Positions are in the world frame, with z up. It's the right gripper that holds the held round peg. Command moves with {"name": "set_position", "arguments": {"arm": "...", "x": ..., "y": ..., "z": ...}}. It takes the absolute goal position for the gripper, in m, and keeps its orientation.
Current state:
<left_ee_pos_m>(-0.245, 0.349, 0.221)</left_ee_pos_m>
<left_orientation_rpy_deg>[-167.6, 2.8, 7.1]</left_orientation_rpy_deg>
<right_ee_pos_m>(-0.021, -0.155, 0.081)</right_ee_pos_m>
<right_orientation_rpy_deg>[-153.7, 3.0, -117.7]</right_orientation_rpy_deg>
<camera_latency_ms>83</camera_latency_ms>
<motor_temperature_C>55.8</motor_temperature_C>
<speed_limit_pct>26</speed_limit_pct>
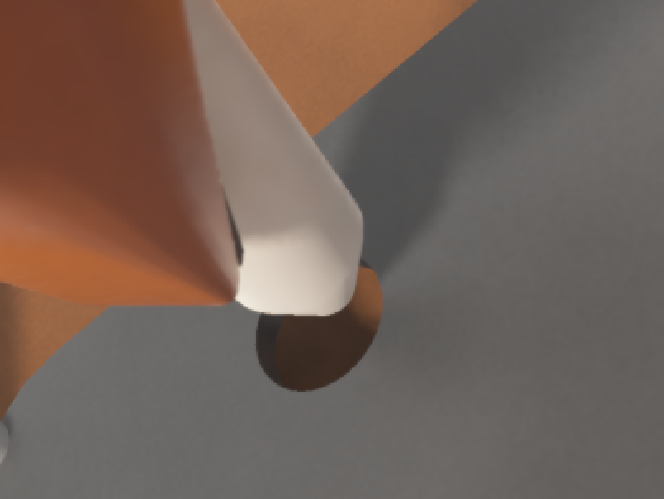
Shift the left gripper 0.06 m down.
{"name": "set_position", "arguments": {"arm": "left", "x": -0.245, "y": 0.349, "z": 0.161}}
